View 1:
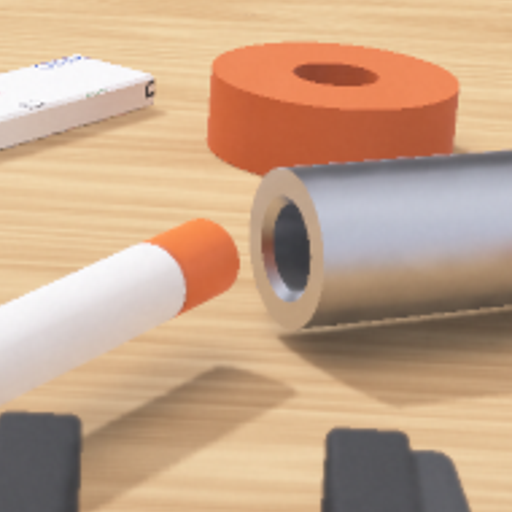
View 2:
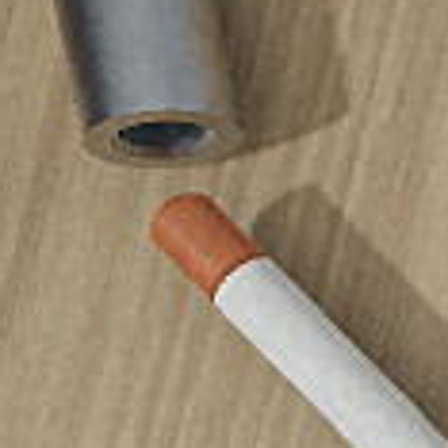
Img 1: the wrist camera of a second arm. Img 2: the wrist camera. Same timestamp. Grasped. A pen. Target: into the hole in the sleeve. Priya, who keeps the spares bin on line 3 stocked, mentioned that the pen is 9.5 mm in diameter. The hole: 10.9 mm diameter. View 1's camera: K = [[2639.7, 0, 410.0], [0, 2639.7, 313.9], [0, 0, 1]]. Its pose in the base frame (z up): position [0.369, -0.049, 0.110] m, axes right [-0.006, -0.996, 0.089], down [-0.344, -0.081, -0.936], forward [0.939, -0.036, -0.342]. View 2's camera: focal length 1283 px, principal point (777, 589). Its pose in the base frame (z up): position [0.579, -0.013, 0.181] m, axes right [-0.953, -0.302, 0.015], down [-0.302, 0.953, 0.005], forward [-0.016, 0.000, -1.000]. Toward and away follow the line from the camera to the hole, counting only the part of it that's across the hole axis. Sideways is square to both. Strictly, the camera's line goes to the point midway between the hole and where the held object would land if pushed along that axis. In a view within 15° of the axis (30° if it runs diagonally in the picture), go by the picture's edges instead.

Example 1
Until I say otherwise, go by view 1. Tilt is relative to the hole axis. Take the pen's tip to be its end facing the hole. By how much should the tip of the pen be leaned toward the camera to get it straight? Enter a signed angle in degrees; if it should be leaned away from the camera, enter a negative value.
30.7°
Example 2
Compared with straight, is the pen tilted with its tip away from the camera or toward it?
It's tilted with its tip away from the camera.
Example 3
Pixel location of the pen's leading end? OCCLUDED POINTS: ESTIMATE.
(209, 255)
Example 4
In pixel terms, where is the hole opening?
(285, 249)
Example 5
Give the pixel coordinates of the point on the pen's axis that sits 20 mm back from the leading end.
(117, 299)
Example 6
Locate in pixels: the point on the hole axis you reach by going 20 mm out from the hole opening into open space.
(134, 263)
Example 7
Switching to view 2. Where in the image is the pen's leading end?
(175, 213)
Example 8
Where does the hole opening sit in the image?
(164, 140)
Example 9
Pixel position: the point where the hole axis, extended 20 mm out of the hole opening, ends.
(195, 286)
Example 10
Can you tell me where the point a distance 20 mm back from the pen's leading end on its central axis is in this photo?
(280, 320)
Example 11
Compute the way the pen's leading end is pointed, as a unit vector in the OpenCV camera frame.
[-0.70, -0.72, -0.02]
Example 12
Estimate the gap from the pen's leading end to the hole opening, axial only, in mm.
9.9
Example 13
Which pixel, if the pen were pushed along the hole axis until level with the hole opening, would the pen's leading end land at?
(160, 141)
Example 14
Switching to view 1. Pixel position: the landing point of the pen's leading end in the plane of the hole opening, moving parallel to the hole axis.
(283, 248)
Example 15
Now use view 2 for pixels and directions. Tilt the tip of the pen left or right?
Right
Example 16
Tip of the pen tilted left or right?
Left
